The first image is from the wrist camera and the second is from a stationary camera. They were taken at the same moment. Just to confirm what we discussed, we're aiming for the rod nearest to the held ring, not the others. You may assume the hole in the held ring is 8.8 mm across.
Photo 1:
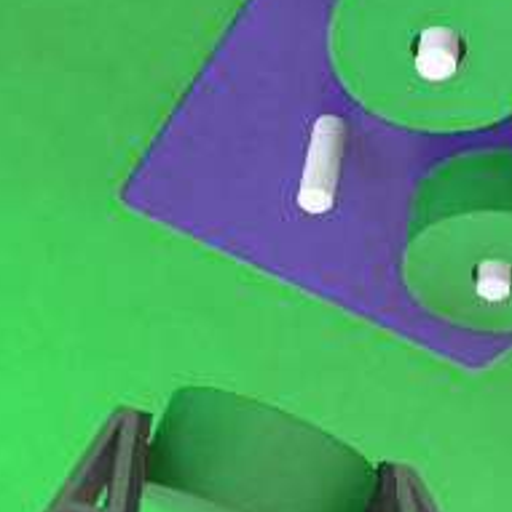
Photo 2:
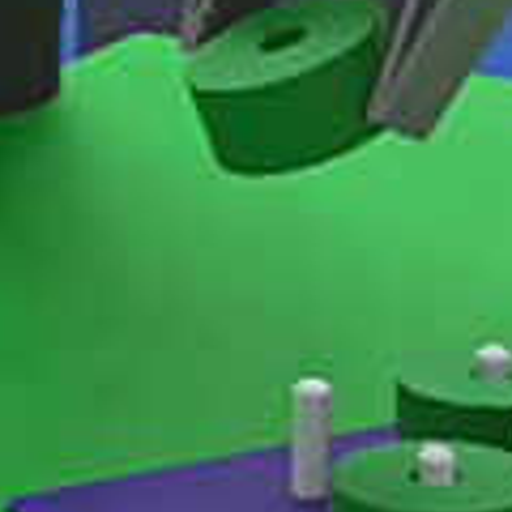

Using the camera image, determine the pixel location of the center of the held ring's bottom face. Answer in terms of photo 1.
(275, 435)
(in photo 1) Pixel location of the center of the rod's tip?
(314, 205)
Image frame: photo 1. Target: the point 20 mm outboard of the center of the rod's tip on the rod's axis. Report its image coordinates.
(295, 290)
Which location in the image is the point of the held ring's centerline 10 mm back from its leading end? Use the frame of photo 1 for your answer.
(250, 492)
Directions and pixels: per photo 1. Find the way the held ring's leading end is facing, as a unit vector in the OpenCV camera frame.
[0.39, -0.88, 0.27]
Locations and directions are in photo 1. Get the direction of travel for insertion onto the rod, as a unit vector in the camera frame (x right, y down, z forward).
[0.18, -0.80, 0.58]
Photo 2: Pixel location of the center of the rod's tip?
(311, 383)
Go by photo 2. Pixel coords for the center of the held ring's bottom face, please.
(313, 125)
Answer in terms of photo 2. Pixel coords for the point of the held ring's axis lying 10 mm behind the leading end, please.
(294, 74)
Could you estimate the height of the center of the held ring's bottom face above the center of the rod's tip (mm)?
47.4 mm
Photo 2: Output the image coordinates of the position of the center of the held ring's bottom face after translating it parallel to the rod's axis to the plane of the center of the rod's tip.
(307, 389)
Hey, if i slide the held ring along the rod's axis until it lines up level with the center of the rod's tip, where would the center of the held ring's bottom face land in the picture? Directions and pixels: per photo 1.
(320, 219)
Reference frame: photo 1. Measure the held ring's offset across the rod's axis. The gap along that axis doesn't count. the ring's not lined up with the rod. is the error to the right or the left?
to the right
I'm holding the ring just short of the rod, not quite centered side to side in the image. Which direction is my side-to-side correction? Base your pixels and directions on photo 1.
Leftward.
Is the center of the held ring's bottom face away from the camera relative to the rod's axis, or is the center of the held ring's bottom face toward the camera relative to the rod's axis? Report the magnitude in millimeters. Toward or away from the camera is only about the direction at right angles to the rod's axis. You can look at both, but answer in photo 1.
Away, 3.4 mm
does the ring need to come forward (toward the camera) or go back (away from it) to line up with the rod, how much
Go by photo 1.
forward, 3.4 mm
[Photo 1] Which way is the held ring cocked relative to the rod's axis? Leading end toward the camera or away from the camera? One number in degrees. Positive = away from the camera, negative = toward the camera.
-19
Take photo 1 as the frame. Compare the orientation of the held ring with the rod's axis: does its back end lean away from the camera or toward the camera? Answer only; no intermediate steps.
Away
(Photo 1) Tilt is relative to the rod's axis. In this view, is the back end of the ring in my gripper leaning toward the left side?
Yes
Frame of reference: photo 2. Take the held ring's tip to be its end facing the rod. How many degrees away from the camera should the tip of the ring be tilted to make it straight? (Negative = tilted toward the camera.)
-9°
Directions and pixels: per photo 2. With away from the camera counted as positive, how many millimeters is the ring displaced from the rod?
-3.7 mm
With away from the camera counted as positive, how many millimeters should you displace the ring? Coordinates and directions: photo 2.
3.7 mm
